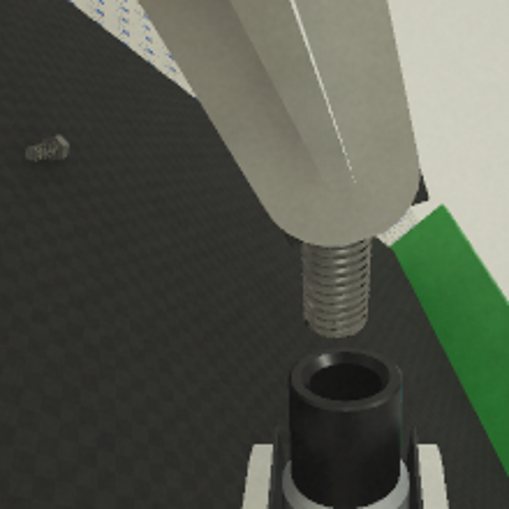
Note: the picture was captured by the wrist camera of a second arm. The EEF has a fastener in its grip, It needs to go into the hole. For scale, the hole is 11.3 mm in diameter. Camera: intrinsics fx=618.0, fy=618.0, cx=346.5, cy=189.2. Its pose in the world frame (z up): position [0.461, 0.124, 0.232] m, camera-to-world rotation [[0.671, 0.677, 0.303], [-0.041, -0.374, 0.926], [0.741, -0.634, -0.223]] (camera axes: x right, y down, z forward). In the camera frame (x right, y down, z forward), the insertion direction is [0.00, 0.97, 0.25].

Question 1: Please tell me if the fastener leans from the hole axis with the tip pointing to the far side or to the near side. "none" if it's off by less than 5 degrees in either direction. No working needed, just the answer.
Far side

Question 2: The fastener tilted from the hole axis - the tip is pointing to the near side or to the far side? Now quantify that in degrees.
16 degrees to the far side

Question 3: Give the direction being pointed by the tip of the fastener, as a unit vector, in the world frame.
[0.72, 0.15, -0.68]

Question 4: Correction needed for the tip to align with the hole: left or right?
Right

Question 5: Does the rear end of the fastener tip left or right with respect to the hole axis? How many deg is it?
1 degree right

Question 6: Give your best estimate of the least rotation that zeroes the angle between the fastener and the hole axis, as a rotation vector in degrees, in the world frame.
[-11, -1, -12]

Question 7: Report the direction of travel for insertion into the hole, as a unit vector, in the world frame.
[0.73, -0.13, -0.67]

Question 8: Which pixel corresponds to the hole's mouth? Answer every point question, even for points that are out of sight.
(345, 374)

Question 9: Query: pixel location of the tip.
(335, 317)

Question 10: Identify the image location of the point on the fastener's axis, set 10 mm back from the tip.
(336, 265)

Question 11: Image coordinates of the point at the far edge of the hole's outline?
(345, 356)

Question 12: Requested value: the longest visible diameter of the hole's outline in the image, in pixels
72

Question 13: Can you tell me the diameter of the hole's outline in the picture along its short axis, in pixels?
39

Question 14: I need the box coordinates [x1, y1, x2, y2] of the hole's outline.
[309, 356, 381, 395]

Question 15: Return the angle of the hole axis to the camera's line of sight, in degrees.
59

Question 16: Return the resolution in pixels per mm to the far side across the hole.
3.5

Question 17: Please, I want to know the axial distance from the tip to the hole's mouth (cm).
0.94

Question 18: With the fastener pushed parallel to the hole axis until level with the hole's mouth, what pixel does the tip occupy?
(335, 371)
